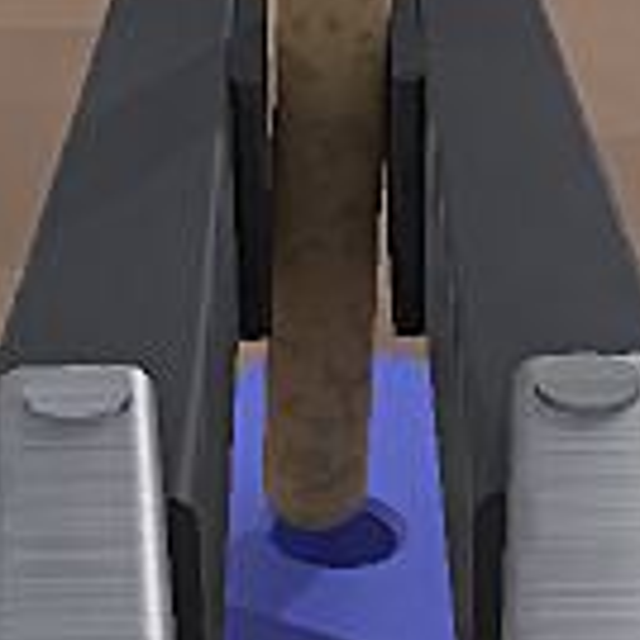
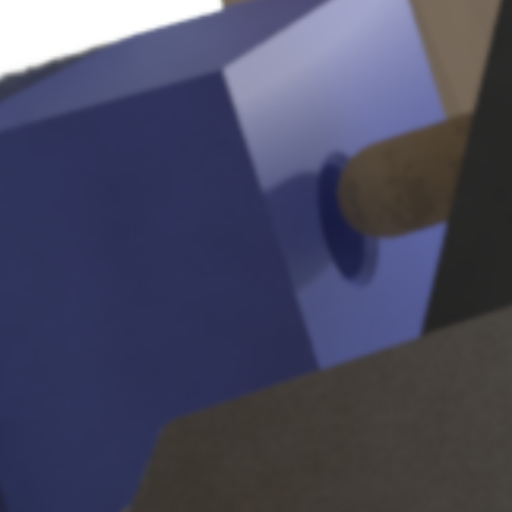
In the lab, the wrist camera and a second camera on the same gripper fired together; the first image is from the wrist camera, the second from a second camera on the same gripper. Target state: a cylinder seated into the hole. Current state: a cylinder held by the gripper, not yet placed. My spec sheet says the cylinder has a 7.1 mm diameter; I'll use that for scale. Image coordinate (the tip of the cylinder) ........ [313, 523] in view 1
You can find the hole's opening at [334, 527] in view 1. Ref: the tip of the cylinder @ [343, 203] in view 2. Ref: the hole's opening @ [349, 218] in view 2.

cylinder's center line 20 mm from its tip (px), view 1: [323, 255]

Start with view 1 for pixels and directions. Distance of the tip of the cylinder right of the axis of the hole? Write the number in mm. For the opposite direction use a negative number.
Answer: -1.4
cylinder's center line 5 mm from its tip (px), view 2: [407, 183]
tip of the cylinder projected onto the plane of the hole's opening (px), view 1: [313, 525]

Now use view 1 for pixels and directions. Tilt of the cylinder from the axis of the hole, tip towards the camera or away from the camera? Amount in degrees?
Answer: 1 degree towards
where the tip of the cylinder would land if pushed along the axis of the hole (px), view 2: [341, 203]
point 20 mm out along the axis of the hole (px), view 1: [358, 262]

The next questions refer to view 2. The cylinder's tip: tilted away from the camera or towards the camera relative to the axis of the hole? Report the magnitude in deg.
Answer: 1 degree away
